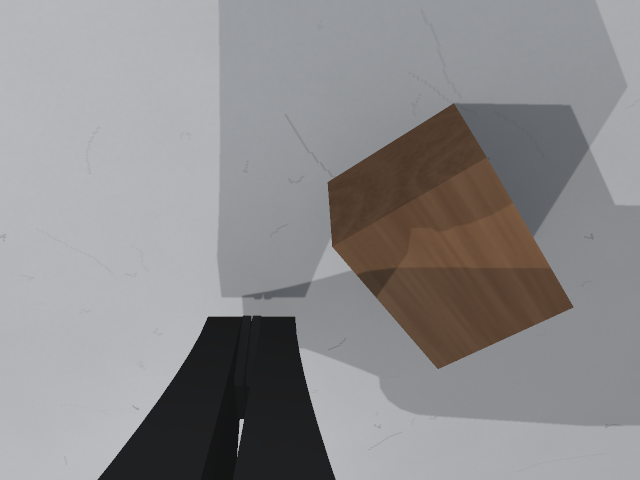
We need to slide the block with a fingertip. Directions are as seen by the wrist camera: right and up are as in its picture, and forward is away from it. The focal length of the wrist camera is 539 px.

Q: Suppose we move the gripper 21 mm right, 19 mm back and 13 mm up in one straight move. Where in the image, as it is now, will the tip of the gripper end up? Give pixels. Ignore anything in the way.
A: (365, 276)

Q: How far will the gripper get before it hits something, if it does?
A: About 21 mm

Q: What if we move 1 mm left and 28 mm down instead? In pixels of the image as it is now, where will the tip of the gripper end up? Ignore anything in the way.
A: (247, 467)
